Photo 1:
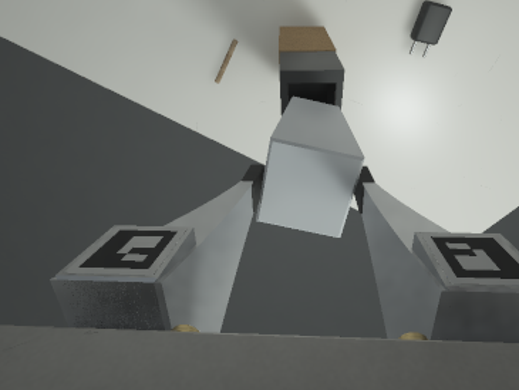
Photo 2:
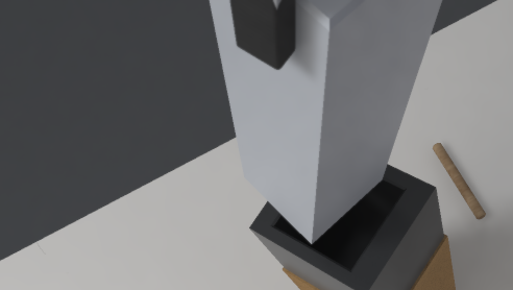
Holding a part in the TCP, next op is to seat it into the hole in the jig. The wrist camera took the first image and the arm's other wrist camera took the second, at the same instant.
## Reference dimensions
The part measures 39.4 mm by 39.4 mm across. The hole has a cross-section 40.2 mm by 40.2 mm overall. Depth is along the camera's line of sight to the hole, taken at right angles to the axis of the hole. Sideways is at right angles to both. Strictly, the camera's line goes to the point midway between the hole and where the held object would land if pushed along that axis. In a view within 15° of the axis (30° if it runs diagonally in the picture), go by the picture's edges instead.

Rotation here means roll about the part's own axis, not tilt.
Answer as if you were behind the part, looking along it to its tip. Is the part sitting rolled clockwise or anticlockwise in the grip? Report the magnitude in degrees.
Clockwise, 12°
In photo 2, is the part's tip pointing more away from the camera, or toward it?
Away
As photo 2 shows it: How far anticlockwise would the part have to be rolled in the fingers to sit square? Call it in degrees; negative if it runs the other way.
12
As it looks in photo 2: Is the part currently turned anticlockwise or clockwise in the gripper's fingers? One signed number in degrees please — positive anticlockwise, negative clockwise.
-12
